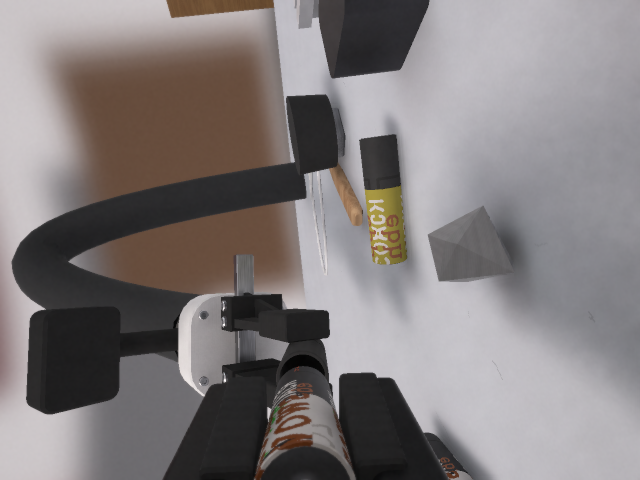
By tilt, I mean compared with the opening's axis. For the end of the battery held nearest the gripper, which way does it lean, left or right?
right
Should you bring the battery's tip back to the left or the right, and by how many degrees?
The right, 2°
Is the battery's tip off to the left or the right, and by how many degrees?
The left, 2°
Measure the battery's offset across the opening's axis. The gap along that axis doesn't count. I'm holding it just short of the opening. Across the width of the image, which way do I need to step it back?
To the left.
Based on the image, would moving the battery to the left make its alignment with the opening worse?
No
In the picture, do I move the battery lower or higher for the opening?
Move it lower in the picture.
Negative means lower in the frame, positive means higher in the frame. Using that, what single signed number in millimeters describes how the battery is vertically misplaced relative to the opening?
+2 mm
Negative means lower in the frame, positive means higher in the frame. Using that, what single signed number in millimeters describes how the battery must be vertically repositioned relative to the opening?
-2 mm
